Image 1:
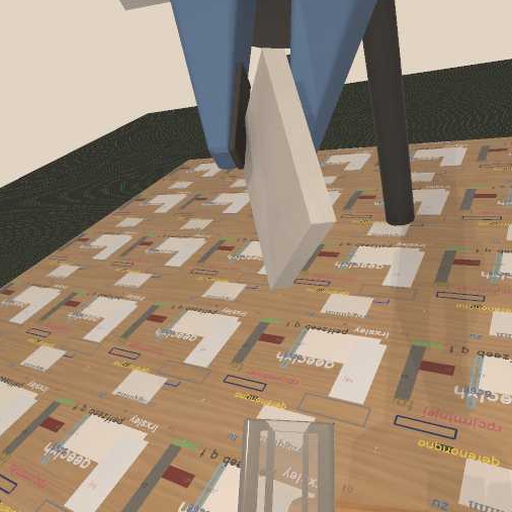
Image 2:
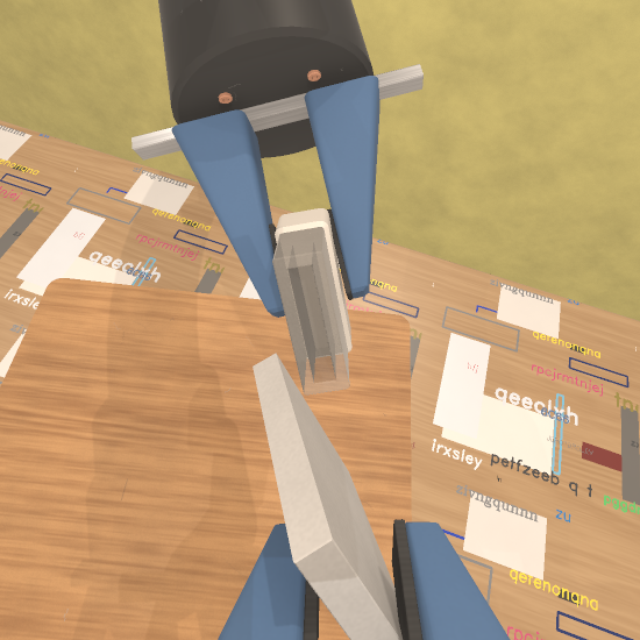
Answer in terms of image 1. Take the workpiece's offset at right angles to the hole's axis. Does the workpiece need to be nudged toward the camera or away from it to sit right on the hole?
Toward it

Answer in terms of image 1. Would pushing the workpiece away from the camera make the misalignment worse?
Yes

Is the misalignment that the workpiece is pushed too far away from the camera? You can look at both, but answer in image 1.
Yes

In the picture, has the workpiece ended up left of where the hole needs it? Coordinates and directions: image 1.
No

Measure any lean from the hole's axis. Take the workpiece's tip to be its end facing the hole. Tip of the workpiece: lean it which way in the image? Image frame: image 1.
Left
